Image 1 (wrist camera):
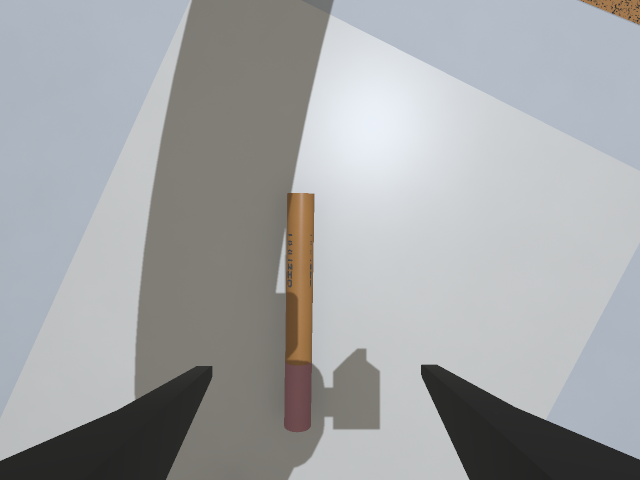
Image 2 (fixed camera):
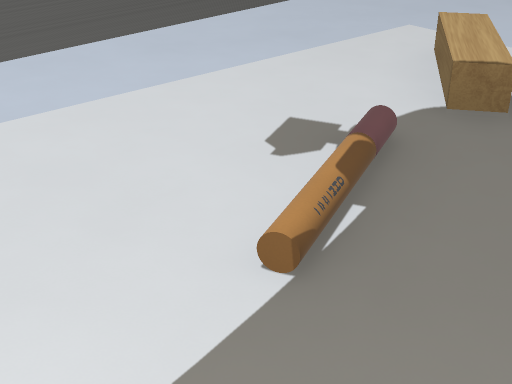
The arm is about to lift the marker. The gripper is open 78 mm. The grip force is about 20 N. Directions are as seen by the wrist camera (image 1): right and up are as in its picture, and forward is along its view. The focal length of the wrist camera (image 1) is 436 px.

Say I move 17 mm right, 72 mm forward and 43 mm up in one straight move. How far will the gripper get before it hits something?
All the way

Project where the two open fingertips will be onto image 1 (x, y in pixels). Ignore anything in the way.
[277, 250] and [422, 249]

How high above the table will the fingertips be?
31 mm
